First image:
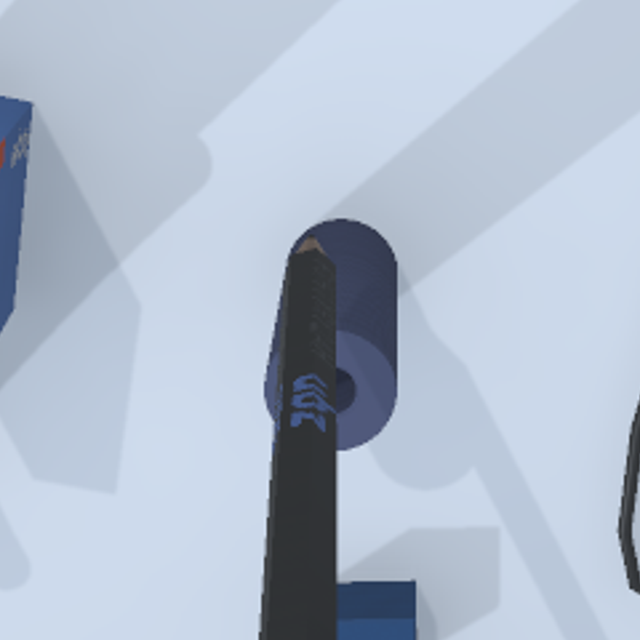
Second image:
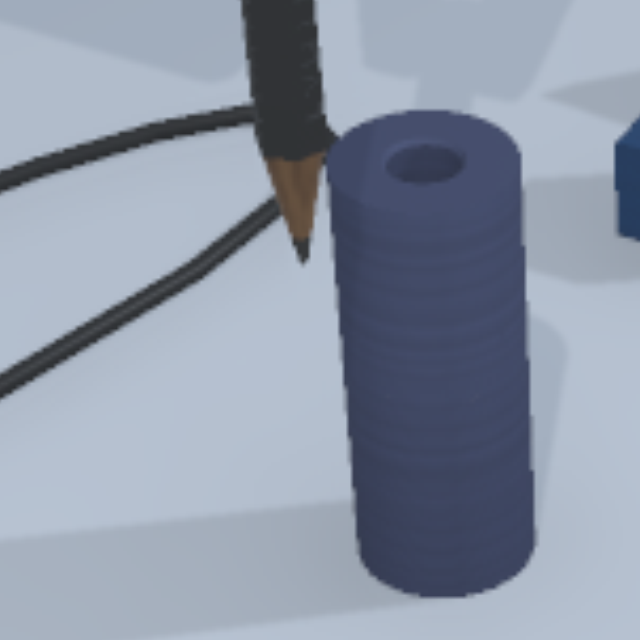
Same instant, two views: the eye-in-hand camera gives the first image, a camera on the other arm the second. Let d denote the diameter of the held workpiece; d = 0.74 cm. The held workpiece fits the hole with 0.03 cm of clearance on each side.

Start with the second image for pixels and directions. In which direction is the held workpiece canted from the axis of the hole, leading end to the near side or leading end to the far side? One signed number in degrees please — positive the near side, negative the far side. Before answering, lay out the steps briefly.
Leading end at (303, 262)
20 mm back along its center line: (285, 79)
If it were straight, that would be at (287, 85)
The difference has a component of 5.7 px to the far side
At about 5.42 px/mm, that's 5.7 / 5.42 = 1.1 mm
Its tail end leans asin(1.1 / 20) = 3° that way, so its leading end points to the near side
=> 3

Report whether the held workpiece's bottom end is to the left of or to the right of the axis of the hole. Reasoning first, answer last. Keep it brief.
Leading end at (303, 262), hole at (423, 160)
Gap along the axis ≈ 2.8 mm
Pushed straight in, it lands at (305, 285)
Its miss has a component of 126.8 px left
Scale that way ≈ 9.89 px/mm
Offset = 126.8 / 9.89 = 12.8 mm
=> Left

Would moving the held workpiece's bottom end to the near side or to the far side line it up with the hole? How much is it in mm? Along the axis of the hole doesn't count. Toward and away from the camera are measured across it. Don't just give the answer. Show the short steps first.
The second image: leading end at (303, 262), hole at (423, 160)
The first image: leading end at (311, 236), hole at (330, 392)
Let g be the gap along the axis, d the offset away from the second image's camera, and s the offset to the right in the second image
s ≈ -12.8 mm
In the second image it looks -9.5 mm out along the axis: 0.85 g + 0.53 d + 0.01 s = -9.5
In the first image it looks -4.8 mm across the axis (right is positive): 0.66 d - 0.76 s = -4.8
Solving: g = 2.7 mm, d = -22.0 mm
=> Far side, 22.0 mm
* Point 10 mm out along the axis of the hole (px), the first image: (327, 420)
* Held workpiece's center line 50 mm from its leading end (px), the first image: (305, 396)
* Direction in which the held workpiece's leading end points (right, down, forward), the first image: [-0.02, -0.55, 0.84]
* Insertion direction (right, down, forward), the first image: [0.02, -0.51, 0.86]
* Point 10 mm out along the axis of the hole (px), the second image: (418, 76)
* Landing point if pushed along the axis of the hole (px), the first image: (312, 230)

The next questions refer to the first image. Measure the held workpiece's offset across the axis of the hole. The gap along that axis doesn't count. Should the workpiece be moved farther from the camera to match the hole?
Yes

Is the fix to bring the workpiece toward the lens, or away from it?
Away from the lens, 25.0 mm.
